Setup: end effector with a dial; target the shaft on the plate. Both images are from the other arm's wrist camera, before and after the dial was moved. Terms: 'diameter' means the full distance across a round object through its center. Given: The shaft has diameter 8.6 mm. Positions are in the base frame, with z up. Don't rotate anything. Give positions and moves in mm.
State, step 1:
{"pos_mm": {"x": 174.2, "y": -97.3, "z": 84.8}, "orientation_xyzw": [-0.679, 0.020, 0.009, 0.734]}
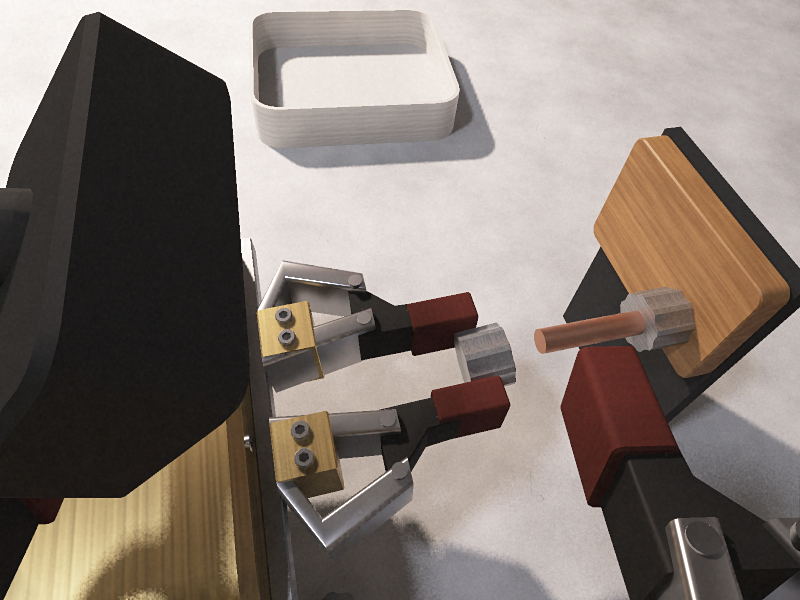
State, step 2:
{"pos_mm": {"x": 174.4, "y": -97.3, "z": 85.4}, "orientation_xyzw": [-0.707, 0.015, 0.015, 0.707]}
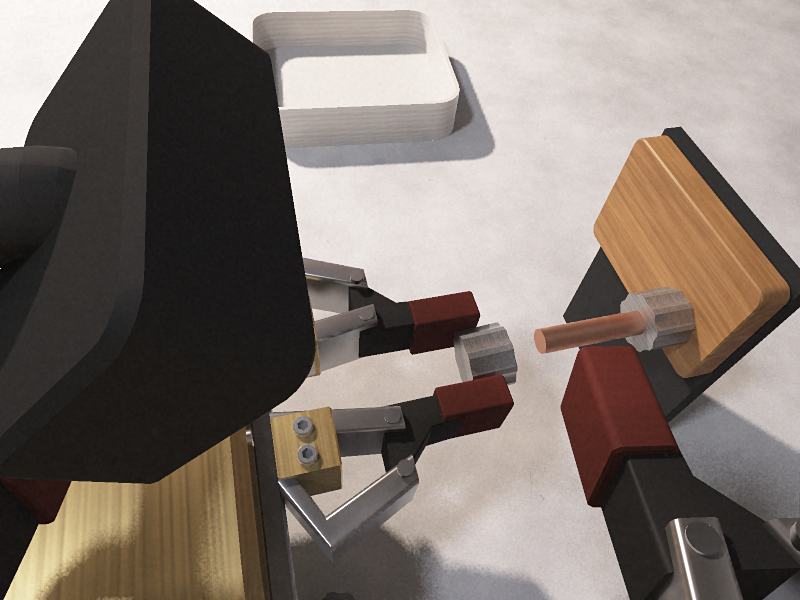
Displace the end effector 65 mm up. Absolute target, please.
{"x": 174.4, "y": -97.3, "z": 150.4}
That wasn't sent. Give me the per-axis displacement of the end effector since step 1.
{"x": 0.2, "y": 0.0, "z": 0.6}
